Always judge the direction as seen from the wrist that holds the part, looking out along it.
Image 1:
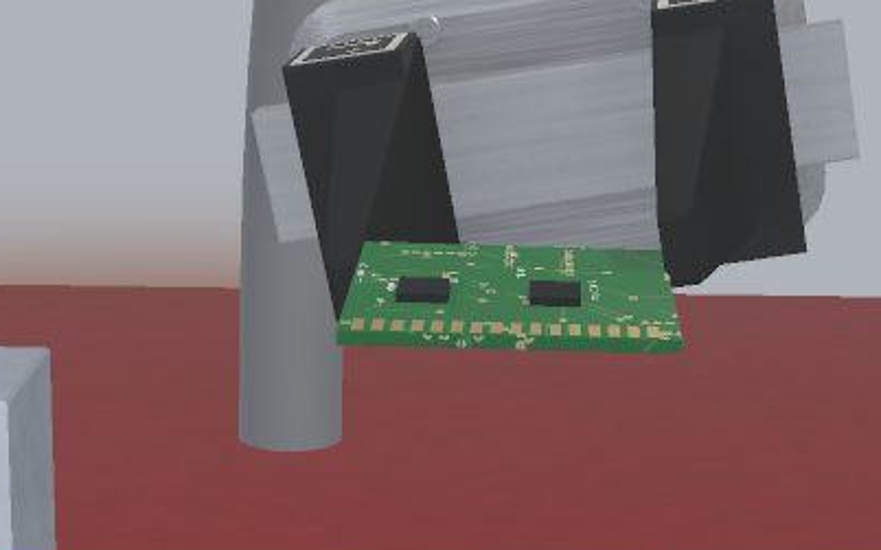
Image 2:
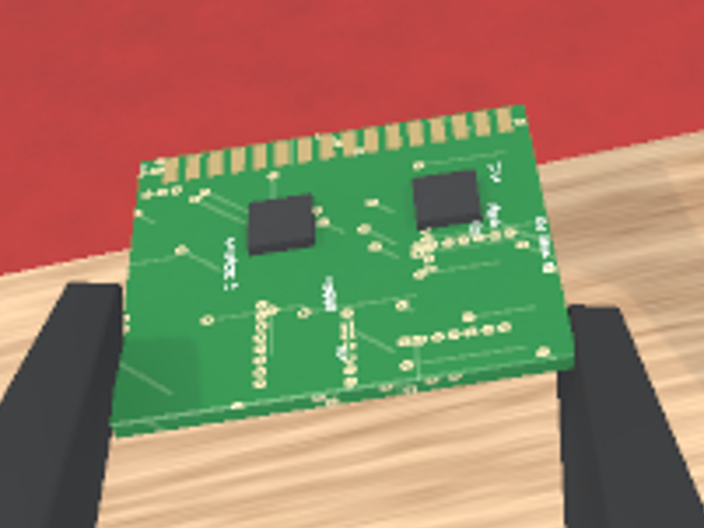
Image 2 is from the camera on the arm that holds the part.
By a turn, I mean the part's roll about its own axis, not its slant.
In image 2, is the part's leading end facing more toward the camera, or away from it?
Away

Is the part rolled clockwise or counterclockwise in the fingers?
Counterclockwise

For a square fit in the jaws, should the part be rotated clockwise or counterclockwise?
Clockwise
